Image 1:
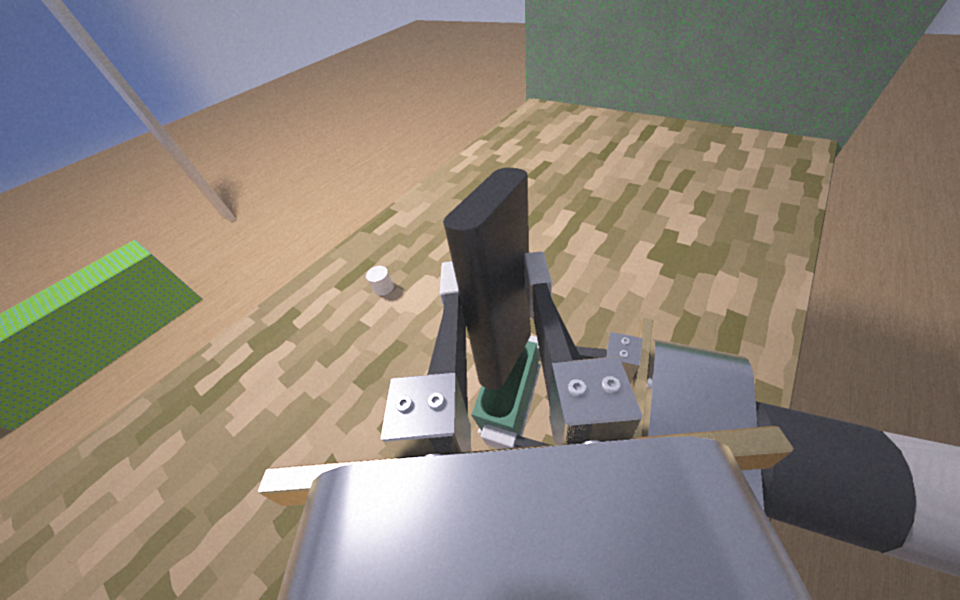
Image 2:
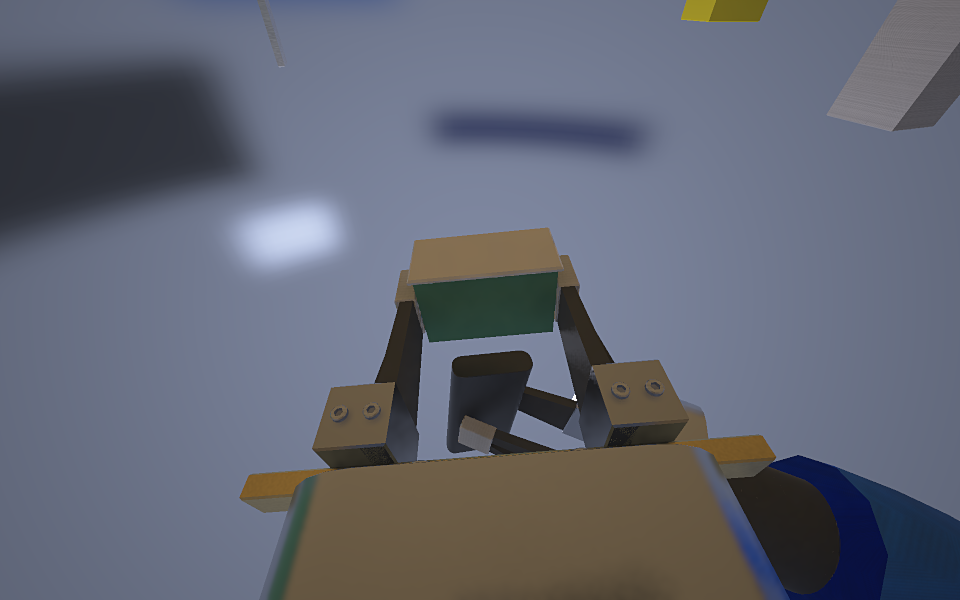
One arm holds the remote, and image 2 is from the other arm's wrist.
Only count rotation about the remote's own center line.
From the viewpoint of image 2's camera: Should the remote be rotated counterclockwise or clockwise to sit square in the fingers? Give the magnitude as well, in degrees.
clockwise, 32°
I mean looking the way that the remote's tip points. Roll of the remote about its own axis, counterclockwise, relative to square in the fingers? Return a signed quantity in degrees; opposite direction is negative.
-32
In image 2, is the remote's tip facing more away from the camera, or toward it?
toward
